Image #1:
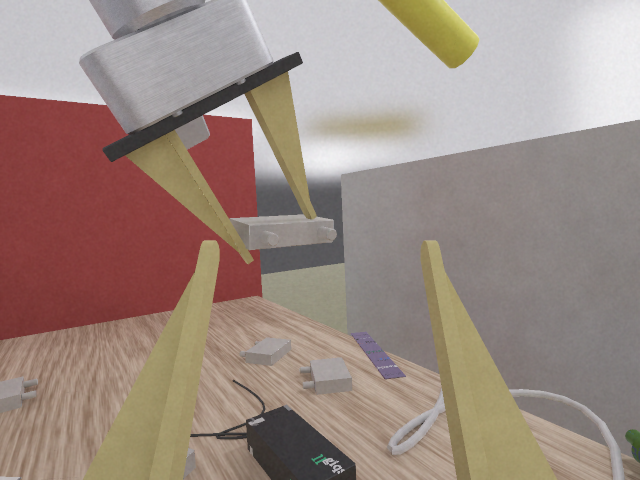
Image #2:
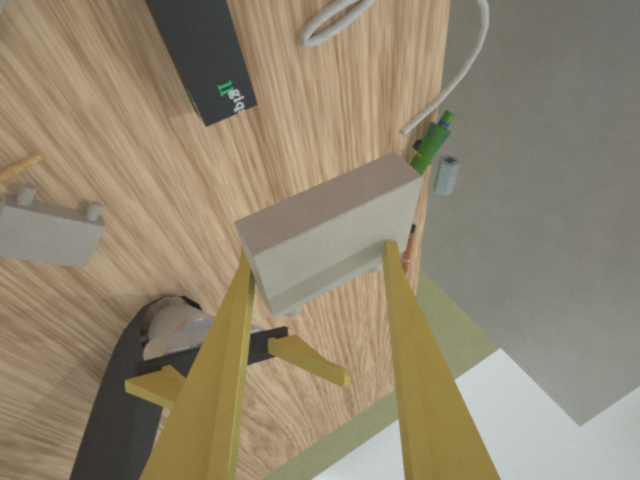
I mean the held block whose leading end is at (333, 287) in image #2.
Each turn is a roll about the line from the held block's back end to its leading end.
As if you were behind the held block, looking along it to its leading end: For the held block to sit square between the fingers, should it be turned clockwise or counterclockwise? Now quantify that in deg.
Clockwise, 30 degrees
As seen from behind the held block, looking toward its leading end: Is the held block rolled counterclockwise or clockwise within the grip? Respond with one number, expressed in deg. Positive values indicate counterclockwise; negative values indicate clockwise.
+30
